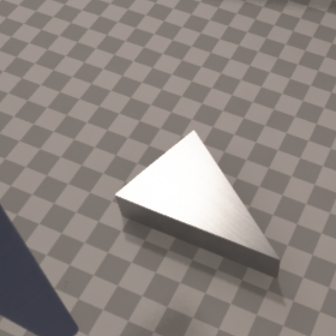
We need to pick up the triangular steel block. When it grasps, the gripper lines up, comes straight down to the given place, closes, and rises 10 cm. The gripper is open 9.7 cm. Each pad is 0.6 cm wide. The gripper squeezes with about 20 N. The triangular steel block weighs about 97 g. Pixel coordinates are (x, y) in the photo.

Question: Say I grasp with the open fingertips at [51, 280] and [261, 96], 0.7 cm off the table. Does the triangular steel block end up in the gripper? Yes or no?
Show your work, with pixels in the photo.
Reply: Way in: clear.
The fingers overlap it by 0.7 cm from their tips.
Width at the pads: 3.3 cm
Once gripped, the pads press on it about 20° from head-on.
Weight: about 97 g
Center of mass: [195, 203], 1.4 cm horizontally from the middle of where it's gripped
The pads can hold that.
Answer: Yes
